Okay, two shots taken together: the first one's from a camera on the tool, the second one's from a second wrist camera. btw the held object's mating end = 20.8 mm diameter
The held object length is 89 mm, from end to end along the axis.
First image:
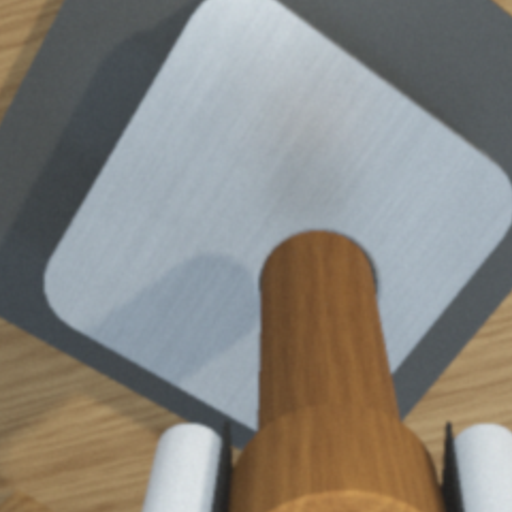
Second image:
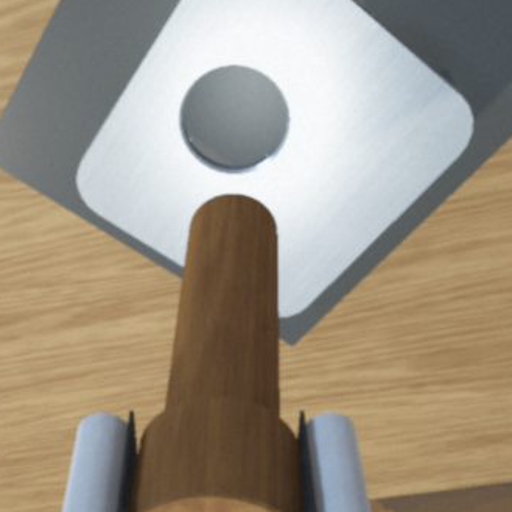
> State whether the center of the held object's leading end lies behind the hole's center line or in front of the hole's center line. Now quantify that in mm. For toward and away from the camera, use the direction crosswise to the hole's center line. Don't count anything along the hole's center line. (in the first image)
13 mm in front

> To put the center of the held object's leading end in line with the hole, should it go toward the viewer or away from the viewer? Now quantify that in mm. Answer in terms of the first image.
13 mm away

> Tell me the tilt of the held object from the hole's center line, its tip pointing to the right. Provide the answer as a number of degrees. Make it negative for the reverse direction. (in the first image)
0
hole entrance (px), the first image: [317, 289]
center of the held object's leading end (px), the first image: [317, 284]
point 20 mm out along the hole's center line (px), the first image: [321, 330]
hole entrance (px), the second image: [234, 122]
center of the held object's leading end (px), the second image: [233, 233]
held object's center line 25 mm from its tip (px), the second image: [229, 298]
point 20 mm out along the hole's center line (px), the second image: [231, 162]
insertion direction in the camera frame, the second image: [0.05, -0.73, 0.68]
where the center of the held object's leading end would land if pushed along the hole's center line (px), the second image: [237, 173]
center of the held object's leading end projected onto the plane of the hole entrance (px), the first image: [312, 230]
